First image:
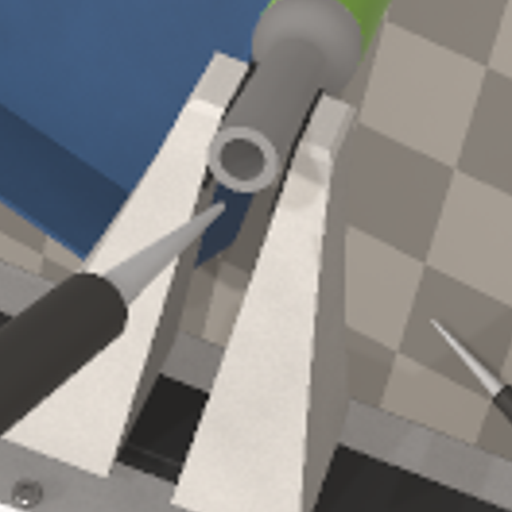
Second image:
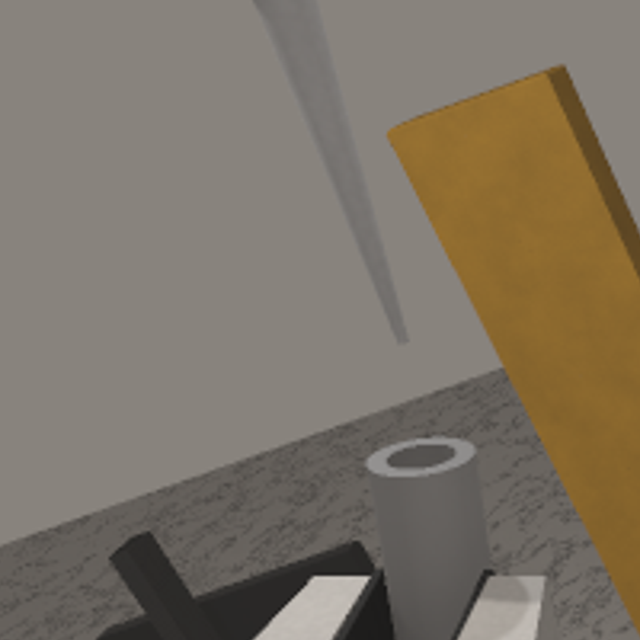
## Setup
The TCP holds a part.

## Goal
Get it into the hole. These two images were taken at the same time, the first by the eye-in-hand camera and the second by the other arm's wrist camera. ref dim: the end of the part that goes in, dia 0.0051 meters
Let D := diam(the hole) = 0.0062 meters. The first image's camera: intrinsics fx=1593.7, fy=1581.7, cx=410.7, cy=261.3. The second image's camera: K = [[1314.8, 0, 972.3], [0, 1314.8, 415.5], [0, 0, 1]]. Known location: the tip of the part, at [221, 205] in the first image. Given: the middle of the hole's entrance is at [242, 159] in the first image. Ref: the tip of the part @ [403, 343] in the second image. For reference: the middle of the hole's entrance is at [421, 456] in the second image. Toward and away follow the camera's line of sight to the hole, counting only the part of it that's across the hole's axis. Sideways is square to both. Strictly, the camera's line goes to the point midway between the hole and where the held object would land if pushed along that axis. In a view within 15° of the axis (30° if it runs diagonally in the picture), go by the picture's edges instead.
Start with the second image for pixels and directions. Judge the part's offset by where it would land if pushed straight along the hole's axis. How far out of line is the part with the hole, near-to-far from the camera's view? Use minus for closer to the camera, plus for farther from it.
-1 mm
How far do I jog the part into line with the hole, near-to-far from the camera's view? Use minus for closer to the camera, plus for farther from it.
+1 mm
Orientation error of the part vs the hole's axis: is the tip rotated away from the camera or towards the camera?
towards
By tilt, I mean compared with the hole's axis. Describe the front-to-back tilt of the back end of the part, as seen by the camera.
Leaning away from the camera
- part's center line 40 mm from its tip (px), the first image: [61, 333]
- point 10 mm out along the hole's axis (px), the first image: [223, 192]
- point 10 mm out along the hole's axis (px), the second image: [405, 355]
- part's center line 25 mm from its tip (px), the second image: [307, 62]
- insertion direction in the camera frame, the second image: [-0.01, 0.93, 0.36]
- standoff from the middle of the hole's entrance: 12 mm
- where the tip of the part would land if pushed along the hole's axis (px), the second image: [421, 460]
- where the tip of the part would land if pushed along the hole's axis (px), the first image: [243, 167]
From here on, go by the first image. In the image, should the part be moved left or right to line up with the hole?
Left
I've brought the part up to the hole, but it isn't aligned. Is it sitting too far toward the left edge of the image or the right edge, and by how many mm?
The right edge, 1 mm
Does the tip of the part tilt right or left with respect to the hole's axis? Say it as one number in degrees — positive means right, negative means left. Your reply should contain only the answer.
11
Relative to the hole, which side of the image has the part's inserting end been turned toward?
Right
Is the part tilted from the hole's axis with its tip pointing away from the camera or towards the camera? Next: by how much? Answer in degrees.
0°
